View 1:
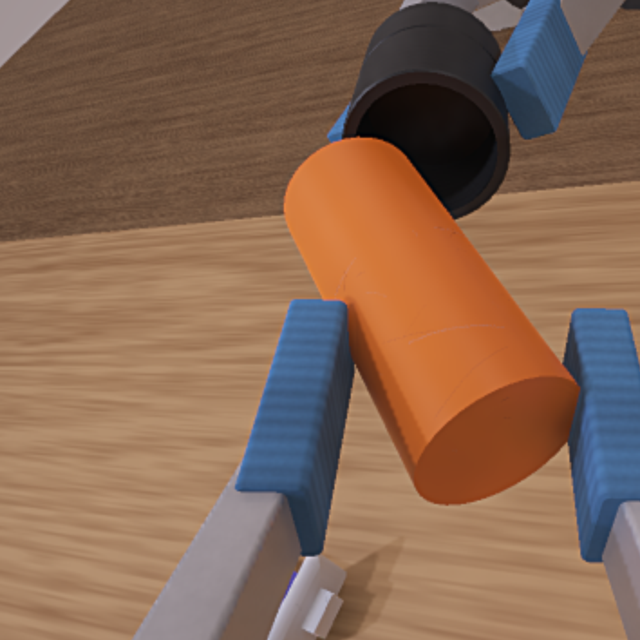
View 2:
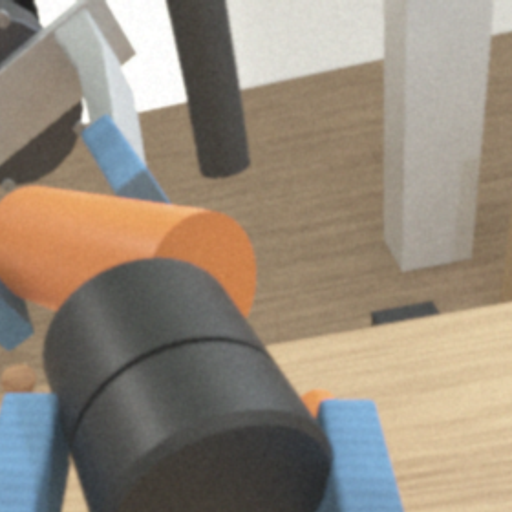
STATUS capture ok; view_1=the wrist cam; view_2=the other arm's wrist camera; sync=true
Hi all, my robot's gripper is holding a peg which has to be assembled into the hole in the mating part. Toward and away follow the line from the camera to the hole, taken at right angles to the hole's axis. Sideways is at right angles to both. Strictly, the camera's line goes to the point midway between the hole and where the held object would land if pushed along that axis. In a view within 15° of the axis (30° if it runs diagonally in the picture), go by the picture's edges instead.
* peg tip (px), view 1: (352,200)
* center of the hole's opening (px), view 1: (426,153)
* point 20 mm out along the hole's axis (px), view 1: (420,205)
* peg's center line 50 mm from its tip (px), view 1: (454,367)
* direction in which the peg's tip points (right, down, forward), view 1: [-0.44, -0.67, 0.60]
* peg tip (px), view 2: (203,288)
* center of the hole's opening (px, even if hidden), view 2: (142,346)
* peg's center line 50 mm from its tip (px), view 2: (70,253)
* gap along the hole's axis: 10.4 mm
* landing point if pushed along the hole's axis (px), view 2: (223,318)
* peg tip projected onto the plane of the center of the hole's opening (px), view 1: (359,174)
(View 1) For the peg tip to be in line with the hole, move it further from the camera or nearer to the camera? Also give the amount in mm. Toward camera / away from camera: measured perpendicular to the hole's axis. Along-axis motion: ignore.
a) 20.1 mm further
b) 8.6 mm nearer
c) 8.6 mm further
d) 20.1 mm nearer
b
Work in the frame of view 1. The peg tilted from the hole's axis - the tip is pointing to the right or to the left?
left
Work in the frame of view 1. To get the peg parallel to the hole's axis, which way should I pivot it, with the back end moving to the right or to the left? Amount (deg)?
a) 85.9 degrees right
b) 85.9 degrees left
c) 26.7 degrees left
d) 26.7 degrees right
c
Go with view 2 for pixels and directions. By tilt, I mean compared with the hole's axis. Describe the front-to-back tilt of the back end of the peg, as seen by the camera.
Leaning away from the camera
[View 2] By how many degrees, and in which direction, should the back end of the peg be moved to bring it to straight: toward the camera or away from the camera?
6.4°, toward the camera
